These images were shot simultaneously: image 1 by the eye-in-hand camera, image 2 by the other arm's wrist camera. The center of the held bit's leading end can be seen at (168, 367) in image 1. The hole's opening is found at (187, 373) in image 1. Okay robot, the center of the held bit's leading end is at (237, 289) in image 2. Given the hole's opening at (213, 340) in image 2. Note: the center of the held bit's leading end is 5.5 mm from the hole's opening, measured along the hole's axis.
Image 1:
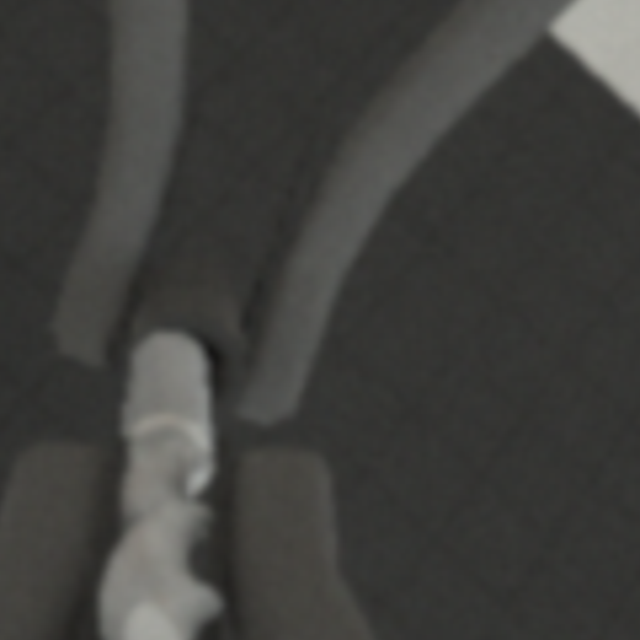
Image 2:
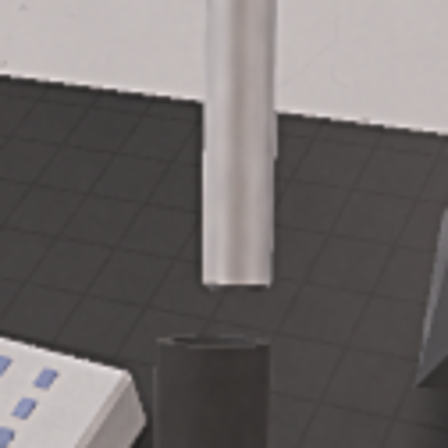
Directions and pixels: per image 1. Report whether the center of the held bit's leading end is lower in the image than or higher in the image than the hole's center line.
Higher
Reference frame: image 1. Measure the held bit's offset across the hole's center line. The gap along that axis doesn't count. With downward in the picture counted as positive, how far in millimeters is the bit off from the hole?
-1.7 mm
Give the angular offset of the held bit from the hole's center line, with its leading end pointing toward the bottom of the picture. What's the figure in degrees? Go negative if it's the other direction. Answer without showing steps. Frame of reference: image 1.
0
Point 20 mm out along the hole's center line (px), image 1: (188, 416)
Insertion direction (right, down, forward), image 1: [-0.03, -0.12, 0.99]
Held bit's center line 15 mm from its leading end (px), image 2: (239, 142)
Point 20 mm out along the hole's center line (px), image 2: (216, 147)
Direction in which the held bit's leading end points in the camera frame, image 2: [-0.02, 0.99, 0.14]
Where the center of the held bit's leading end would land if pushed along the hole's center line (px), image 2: (236, 342)
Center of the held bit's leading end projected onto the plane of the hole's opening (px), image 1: (168, 357)
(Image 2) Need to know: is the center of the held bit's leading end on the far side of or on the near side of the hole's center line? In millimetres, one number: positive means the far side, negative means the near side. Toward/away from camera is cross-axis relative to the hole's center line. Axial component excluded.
-1.0
